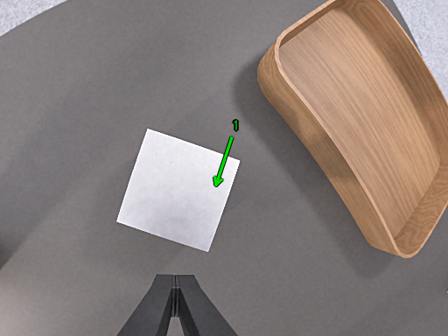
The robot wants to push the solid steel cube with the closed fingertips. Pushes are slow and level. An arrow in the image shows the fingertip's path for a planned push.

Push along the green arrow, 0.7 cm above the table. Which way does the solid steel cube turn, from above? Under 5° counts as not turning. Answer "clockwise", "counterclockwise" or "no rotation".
clockwise
